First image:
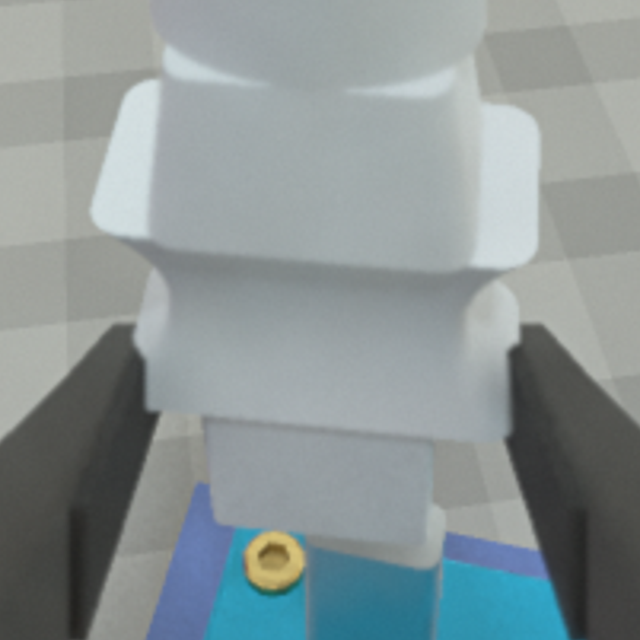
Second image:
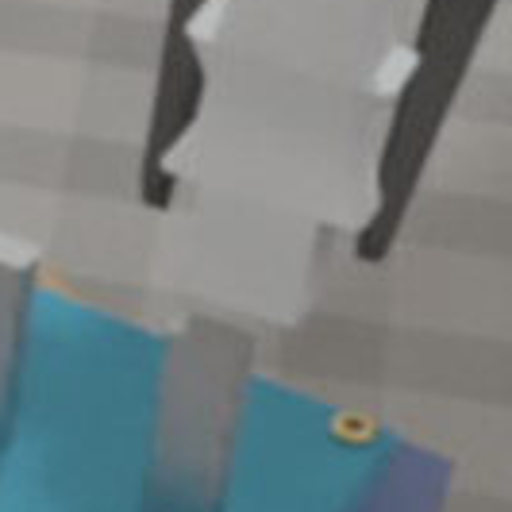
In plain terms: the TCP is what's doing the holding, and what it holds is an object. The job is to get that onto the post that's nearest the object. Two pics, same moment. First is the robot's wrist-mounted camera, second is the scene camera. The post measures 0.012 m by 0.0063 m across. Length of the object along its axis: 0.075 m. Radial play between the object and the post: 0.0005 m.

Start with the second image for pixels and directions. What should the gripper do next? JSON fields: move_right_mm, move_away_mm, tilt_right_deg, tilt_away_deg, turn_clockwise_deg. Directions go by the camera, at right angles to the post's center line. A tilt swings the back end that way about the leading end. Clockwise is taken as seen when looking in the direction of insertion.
{"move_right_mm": -4.1, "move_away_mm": 0.4, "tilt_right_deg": -1, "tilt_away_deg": -4, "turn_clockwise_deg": 6}
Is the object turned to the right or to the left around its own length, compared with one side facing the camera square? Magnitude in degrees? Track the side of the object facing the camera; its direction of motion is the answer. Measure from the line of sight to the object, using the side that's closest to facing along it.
left, 12.9°
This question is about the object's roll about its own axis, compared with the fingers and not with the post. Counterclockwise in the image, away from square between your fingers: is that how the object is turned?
No
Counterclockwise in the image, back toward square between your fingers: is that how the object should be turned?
Yes
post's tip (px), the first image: (375, 525)
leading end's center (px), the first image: (327, 469)
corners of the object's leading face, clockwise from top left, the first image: (236, 396), (437, 415), (428, 548), (212, 525)
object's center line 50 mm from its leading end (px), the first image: (317, 45)
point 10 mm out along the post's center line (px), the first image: (377, 456)
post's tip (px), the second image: (212, 332)
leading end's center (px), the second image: (249, 291)
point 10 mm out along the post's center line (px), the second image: (222, 274)
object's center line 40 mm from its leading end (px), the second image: (304, 32)
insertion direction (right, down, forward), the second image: [-0.08, 0.69, 0.72]
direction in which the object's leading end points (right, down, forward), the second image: [-0.11, 0.73, 0.67]
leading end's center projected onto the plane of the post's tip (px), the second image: (241, 339)
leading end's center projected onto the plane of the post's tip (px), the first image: (327, 526)
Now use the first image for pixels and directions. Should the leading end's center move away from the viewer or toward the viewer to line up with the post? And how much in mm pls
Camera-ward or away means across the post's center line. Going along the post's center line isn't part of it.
0 mm
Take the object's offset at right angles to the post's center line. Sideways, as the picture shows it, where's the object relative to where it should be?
Too far left
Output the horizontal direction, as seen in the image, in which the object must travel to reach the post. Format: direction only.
right
